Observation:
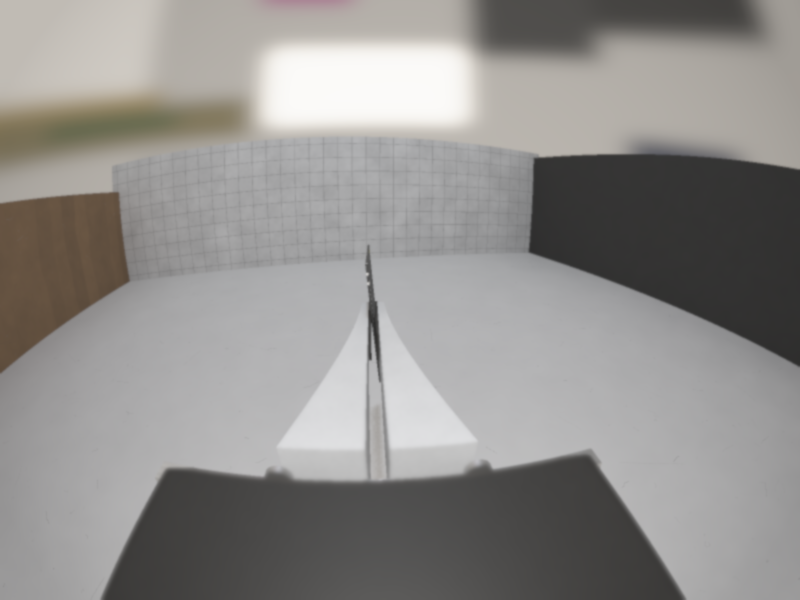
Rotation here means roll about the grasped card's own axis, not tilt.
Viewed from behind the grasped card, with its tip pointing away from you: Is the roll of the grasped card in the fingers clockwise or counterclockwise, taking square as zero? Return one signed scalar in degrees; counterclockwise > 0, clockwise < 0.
5
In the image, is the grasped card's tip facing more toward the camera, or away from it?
Away
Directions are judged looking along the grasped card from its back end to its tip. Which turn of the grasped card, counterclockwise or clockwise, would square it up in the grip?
Clockwise
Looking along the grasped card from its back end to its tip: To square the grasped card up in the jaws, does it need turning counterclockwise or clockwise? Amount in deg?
Clockwise, 5°
